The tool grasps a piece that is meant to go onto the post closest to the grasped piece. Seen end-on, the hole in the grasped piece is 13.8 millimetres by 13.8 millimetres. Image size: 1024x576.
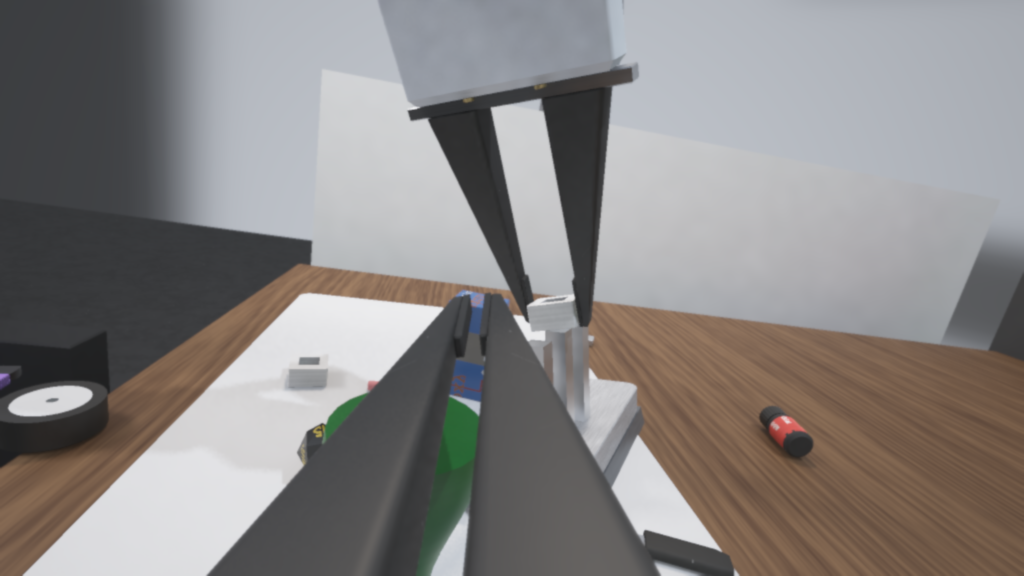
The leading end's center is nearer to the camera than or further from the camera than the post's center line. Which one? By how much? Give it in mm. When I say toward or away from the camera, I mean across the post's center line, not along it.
Unclear from this view: probably between 10.0 mm nearer and 0.0 mm. A closer look or another angle would help.

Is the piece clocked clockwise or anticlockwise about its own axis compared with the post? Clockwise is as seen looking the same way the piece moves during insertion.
Anticlockwise

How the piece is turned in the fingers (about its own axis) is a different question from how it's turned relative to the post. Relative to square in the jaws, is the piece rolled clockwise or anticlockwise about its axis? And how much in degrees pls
9 degrees anticlockwise

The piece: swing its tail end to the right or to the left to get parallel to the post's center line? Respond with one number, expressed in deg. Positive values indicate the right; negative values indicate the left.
7

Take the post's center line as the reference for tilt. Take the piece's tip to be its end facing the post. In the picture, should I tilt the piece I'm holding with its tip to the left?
Yes

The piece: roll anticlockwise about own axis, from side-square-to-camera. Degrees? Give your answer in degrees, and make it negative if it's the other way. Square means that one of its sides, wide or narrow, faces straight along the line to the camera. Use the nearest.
-14

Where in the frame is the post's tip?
[558, 329]

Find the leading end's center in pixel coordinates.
[558, 324]

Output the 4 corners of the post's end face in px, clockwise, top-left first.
[544, 331], [552, 326], [571, 327], [564, 332]

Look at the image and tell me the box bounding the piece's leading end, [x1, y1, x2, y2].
[530, 317, 584, 332]

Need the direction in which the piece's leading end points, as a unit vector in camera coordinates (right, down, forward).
[0.16, 0.98, 0.09]

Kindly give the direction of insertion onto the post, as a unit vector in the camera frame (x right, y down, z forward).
[0.05, 0.99, 0.14]

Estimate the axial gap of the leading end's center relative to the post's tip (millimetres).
4.2

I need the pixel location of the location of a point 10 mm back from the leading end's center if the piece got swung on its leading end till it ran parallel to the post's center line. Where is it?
[557, 307]

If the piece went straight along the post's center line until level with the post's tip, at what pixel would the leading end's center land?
[558, 332]

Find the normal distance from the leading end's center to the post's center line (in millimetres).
6.4
